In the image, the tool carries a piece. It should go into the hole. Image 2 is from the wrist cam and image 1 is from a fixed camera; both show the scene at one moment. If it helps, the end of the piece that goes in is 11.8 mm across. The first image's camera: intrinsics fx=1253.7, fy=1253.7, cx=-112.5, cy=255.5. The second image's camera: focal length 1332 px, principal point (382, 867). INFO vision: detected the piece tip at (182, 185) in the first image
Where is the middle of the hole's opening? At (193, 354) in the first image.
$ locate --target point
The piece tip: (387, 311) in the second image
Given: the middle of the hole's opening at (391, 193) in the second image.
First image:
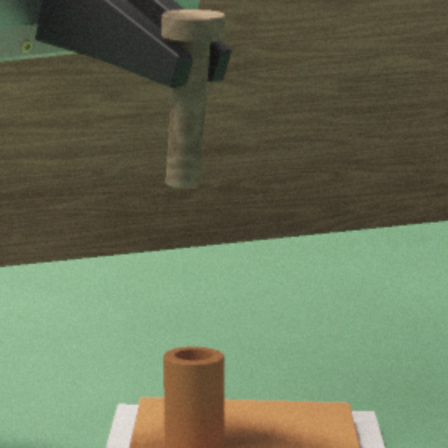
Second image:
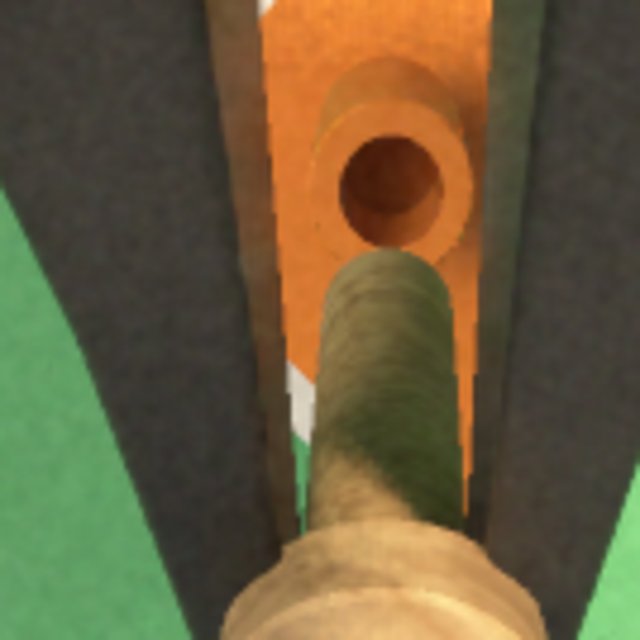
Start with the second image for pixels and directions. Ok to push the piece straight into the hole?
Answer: Not yet. Tilt the piece's tail end 7° up in the image, pivoting on its tip. Shift the piece 1 mm right and 3 mm down in the image. Then slide it straight in.
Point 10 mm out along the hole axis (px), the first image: (193, 328)
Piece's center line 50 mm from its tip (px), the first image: (192, 42)
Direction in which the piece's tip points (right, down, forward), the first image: [0.01, 0.94, 0.33]
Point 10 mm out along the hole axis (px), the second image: (392, 212)
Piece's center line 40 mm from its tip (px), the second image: (384, 556)
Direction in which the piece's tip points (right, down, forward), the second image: [0.01, -0.72, 0.69]
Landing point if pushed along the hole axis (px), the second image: (383, 165)
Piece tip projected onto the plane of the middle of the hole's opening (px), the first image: (185, 353)
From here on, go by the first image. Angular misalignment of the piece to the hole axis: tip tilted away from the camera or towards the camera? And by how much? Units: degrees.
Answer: Away, 6°
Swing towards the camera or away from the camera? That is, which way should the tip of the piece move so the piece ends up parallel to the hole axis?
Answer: Towards
